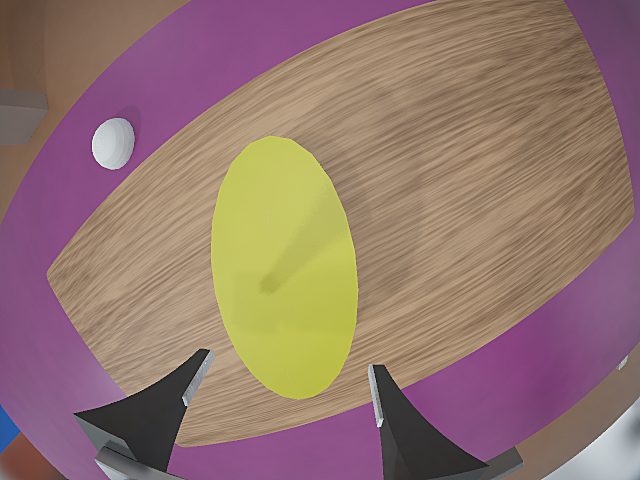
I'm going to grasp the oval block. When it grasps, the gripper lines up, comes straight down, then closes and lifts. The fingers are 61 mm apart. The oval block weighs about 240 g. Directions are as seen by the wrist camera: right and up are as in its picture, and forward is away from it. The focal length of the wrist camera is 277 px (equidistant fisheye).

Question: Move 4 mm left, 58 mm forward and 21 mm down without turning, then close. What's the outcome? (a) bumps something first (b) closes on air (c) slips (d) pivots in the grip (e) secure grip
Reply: c
